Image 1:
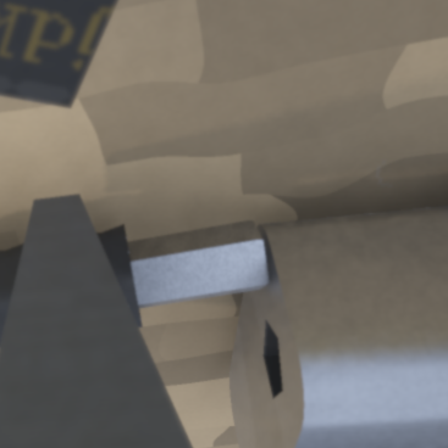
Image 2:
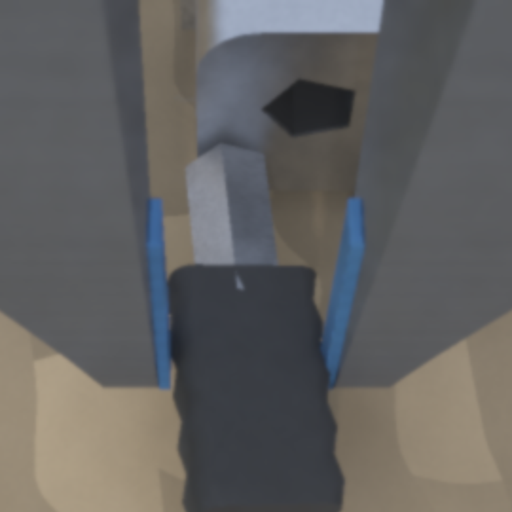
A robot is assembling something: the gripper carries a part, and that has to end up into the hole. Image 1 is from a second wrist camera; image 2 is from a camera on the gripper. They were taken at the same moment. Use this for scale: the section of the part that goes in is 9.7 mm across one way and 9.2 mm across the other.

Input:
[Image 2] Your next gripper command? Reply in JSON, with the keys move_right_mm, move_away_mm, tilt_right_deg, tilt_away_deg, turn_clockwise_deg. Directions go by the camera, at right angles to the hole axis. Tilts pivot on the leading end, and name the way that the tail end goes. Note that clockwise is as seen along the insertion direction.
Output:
{"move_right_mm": 10.2, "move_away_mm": -10.0, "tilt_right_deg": -5, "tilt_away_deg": 1, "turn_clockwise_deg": -10}
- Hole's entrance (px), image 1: (272, 360)
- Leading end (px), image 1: (260, 256)
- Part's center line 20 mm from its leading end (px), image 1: (110, 281)
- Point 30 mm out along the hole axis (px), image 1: (50, 376)
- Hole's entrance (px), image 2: (311, 109)
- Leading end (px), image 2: (225, 166)
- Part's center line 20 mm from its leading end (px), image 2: (242, 311)
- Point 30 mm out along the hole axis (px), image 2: (318, 348)
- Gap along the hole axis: 0.6 mm
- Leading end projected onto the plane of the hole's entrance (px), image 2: (225, 162)
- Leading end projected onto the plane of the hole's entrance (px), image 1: (265, 255)

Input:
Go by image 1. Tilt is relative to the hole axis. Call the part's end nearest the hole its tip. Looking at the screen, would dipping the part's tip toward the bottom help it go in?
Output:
Yes

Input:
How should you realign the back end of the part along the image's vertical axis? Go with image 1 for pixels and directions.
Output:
Tilt it up
